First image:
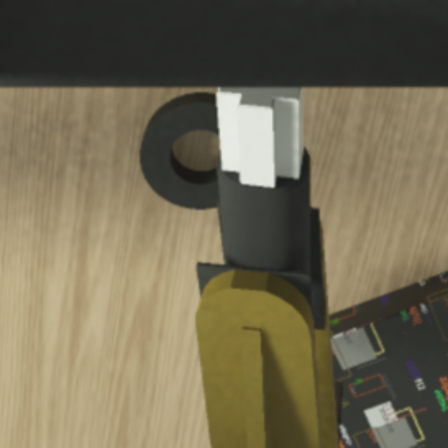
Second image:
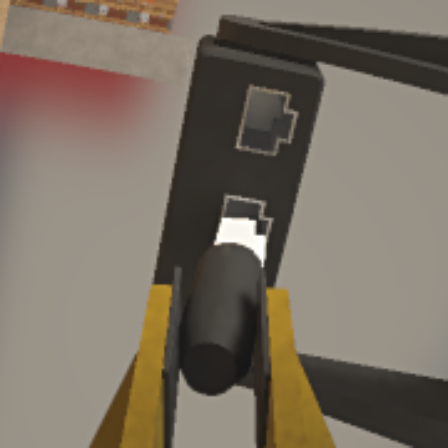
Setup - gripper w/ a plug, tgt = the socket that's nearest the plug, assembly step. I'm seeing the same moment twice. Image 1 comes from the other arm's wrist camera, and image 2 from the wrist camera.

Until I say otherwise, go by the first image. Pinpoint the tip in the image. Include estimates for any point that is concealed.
(261, 81)
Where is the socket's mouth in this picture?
(248, 50)
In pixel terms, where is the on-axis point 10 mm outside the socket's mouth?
(249, 110)
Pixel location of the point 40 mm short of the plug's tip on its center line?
(267, 265)
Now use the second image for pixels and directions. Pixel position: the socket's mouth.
(239, 227)
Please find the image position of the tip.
(238, 244)
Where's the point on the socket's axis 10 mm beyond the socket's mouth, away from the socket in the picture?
(240, 246)
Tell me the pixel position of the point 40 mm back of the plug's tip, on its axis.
(215, 342)
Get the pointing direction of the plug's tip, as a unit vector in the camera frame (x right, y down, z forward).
[0.13, -0.48, 0.87]
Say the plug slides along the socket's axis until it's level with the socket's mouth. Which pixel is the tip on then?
(237, 235)
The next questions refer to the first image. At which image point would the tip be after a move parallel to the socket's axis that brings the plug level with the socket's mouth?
(261, 50)
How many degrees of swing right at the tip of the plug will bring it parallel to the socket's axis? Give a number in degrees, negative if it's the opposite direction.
1.4
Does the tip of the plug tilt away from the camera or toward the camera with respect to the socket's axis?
Toward
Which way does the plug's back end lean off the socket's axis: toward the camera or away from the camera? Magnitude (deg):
Away, 6.0°
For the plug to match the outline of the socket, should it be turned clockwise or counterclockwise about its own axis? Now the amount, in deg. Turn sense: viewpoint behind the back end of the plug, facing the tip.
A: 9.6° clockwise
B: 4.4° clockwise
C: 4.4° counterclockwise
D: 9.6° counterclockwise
A
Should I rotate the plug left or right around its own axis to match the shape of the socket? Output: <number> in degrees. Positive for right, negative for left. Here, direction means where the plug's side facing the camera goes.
9.6
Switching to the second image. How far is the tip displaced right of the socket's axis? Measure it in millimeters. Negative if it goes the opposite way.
-0.4
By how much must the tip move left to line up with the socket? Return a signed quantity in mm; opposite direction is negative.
-0.4
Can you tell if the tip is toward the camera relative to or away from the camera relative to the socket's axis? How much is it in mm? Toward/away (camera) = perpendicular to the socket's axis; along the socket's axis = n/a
Away, 1.7 mm
